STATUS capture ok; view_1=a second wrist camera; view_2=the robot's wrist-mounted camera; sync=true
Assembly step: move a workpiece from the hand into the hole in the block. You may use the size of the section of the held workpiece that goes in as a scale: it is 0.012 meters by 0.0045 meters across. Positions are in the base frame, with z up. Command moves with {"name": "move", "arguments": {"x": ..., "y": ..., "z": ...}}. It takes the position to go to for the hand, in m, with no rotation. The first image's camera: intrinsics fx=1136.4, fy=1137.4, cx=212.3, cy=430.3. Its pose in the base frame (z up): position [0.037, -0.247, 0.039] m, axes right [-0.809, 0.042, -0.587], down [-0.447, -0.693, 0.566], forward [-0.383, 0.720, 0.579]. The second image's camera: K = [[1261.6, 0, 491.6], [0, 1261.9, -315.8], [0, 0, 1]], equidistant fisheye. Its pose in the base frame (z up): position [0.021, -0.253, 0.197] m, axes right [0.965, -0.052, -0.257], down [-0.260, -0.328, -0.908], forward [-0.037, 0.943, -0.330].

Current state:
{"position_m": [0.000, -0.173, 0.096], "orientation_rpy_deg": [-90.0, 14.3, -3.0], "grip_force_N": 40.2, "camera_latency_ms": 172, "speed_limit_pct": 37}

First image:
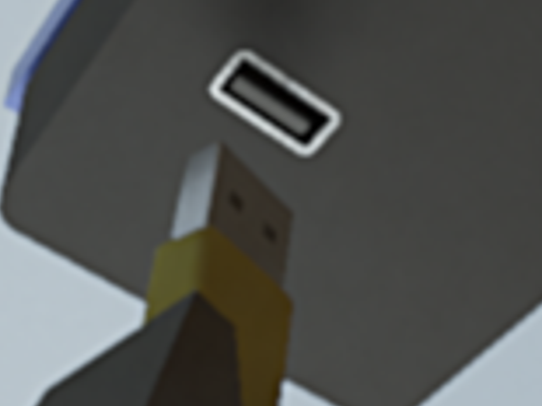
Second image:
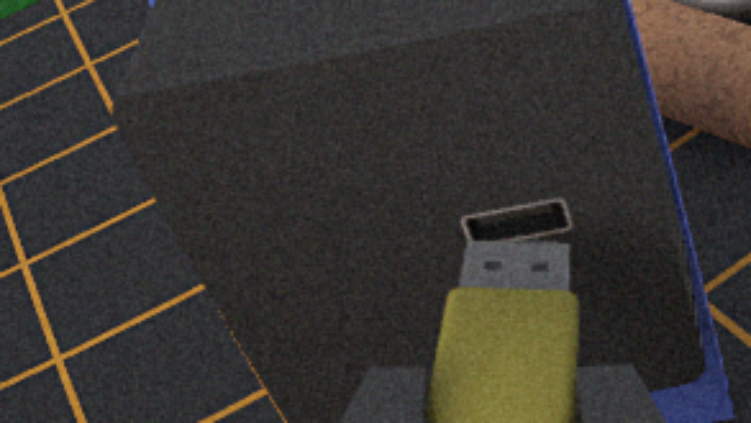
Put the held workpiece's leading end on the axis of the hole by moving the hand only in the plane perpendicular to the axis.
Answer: {"name": "move", "arguments": {"x": -0.001, "y": -0.173, "z": 0.091}}
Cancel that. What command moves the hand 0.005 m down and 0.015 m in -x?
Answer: {"name": "move", "arguments": {"x": -0.015, "y": -0.173, "z": 0.091}}
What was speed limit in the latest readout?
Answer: 37%
